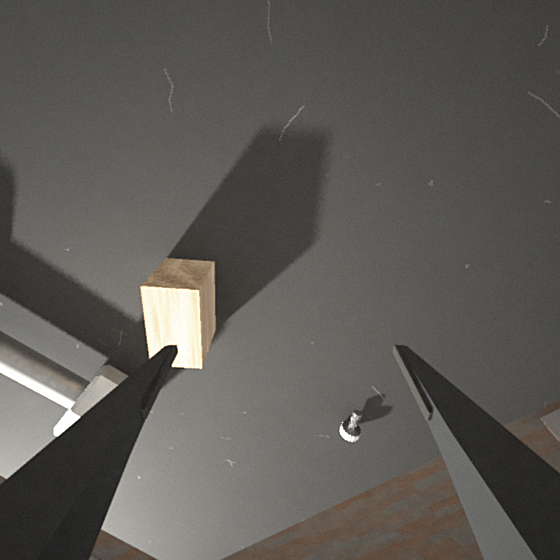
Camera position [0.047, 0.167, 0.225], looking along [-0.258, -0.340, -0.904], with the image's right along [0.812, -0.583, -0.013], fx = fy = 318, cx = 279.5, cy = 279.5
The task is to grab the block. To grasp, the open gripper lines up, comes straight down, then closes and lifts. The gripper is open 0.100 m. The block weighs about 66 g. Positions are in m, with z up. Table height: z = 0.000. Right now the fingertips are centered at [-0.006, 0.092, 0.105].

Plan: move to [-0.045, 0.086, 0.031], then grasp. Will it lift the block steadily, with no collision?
No

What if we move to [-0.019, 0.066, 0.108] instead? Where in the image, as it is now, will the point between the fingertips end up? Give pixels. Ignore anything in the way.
[294, 400]

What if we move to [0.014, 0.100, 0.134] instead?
[318, 357]
